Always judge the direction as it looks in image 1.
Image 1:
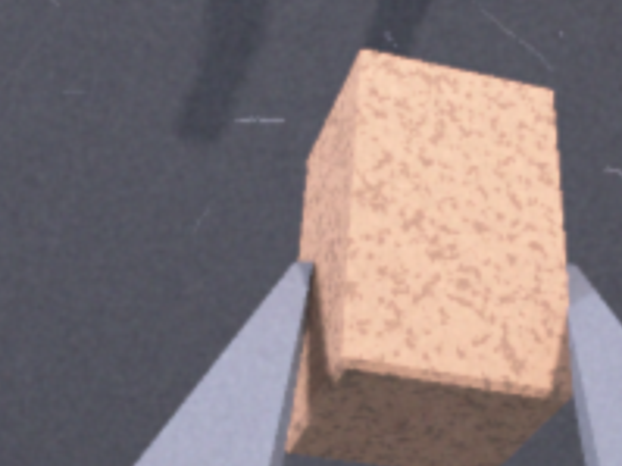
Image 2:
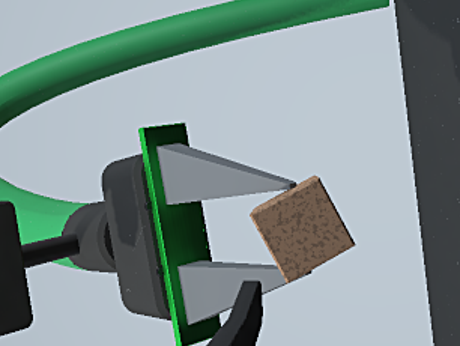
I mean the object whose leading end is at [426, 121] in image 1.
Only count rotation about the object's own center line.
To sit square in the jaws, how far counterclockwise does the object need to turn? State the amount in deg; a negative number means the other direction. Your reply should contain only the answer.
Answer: +18
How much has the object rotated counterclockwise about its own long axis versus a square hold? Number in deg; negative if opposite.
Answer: -18
